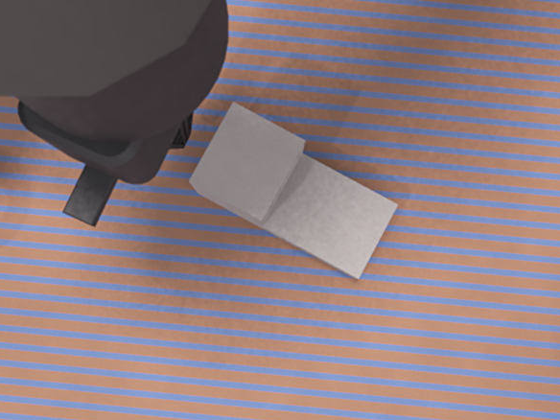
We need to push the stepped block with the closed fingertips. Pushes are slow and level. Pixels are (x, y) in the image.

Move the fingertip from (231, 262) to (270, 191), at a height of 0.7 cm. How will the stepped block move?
It slides along with almost no turn.
